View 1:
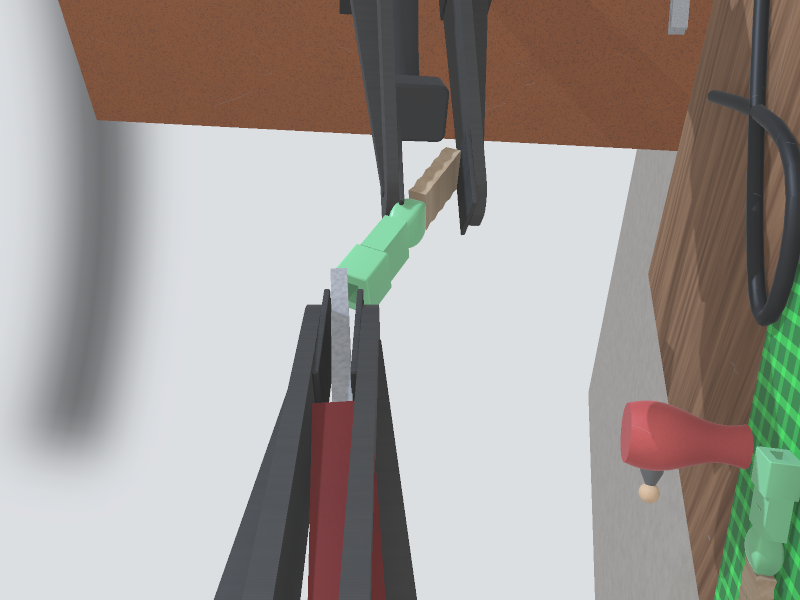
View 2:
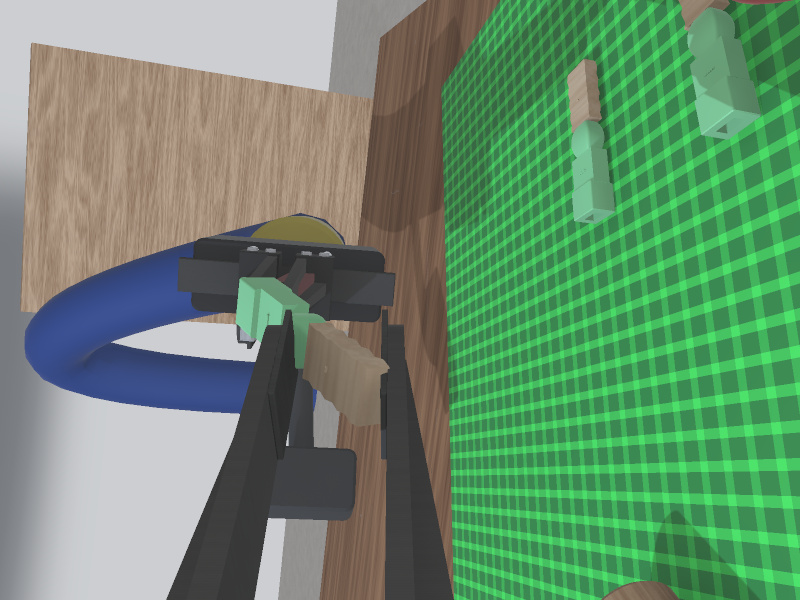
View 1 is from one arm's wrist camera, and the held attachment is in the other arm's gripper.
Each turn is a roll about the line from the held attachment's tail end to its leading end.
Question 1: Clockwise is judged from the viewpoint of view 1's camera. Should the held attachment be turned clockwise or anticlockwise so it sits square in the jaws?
Clockwise
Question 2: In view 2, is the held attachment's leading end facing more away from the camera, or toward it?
Away
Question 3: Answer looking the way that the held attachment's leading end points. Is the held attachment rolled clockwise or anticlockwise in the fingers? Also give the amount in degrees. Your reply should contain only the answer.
9.9° clockwise
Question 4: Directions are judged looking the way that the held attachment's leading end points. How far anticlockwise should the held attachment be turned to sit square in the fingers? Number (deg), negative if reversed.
9.9
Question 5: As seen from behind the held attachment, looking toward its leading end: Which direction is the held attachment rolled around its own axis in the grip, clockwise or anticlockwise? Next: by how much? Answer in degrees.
9.9° clockwise
